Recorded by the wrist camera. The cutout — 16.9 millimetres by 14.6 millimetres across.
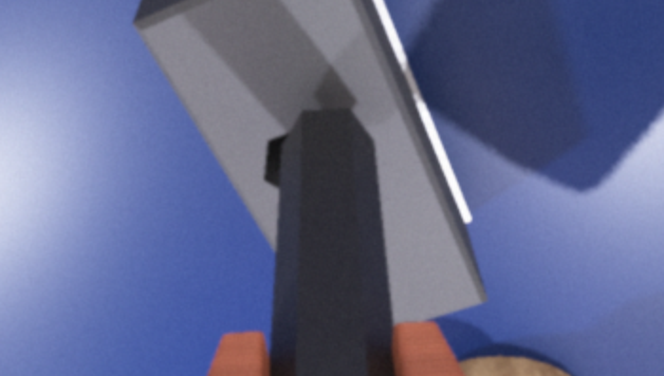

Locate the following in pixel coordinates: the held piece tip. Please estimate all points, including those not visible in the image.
[327, 143]

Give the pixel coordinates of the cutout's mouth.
[307, 164]

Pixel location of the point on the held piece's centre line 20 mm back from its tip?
[329, 226]

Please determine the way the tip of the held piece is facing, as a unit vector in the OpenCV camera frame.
[0.03, -0.62, 0.79]

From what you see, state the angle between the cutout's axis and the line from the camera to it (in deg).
35

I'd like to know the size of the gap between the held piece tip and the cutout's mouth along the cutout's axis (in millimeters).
5.9

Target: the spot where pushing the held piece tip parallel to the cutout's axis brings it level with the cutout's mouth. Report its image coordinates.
[326, 123]

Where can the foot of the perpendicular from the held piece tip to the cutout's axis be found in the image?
[308, 184]

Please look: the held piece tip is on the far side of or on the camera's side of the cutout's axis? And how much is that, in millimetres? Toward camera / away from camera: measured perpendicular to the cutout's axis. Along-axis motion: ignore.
8.1 mm to the camera's side

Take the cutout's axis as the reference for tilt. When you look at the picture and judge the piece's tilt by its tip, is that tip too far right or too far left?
The tip is too far right.

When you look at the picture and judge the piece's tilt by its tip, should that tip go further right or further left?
The tip should go further left.

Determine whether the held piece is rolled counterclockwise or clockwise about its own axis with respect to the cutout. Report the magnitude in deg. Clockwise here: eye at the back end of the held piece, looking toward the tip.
20 degrees clockwise

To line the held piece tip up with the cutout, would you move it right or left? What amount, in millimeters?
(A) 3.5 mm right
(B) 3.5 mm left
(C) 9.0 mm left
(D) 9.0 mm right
B

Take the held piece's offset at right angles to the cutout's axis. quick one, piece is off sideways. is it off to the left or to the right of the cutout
to the right

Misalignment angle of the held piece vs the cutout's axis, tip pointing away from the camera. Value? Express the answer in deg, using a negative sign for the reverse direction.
-1
